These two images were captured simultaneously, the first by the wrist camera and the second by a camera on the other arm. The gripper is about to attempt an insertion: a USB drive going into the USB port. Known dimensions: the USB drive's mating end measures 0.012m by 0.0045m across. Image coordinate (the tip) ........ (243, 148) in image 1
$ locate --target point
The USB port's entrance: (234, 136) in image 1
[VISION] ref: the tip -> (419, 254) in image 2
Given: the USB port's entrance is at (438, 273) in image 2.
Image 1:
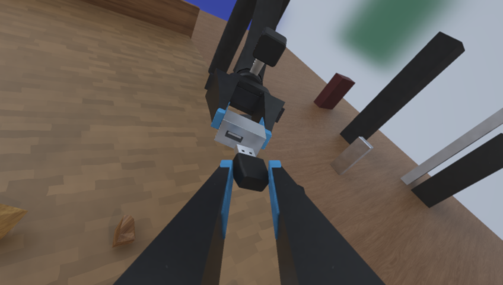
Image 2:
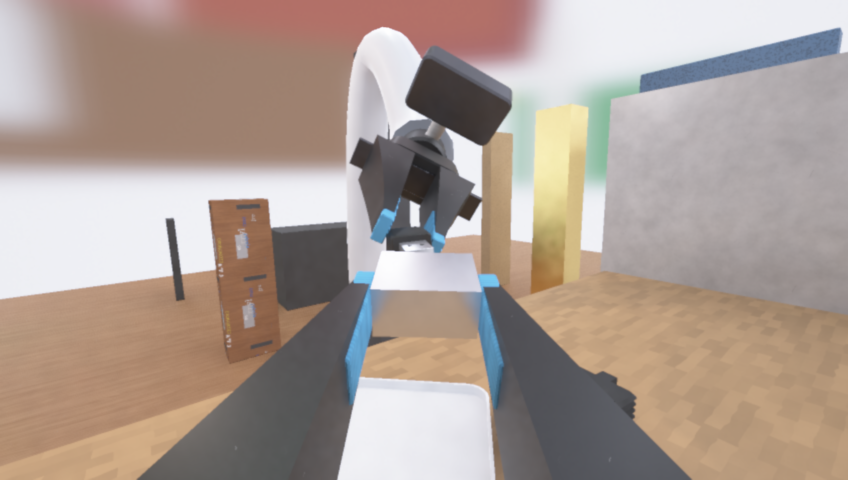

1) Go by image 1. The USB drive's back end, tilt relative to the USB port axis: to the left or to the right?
right
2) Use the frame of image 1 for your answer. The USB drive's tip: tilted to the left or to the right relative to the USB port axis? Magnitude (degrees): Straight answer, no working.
left, 14°
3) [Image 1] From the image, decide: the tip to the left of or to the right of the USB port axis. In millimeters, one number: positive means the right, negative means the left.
7.3
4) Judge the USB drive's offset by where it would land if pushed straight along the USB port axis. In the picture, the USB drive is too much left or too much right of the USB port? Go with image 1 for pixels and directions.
Too much right
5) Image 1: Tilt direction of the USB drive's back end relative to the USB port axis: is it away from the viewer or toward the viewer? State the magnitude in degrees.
away, 12°
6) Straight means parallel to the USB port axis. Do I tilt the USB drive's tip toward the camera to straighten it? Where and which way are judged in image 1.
No.
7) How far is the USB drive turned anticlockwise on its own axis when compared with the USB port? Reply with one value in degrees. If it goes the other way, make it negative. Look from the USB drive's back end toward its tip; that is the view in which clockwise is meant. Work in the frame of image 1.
-2
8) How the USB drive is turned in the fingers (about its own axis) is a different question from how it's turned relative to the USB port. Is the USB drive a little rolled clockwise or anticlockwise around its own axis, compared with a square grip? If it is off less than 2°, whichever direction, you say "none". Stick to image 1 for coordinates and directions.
clockwise
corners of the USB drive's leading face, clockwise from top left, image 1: (236, 143), (253, 148), (249, 153), (233, 149)
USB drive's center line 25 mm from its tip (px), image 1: (252, 177)
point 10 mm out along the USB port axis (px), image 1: (232, 142)
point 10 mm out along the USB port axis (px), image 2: (438, 261)
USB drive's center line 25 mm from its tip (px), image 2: (405, 238)
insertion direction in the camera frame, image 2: [-0.02, 0.39, -0.92]
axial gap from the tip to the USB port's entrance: 14.3 mm
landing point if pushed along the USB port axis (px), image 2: (418, 271)
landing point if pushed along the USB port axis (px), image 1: (244, 140)
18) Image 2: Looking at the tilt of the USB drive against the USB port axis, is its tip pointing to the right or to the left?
right
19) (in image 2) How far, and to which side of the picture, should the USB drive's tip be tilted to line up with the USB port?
17° to the left
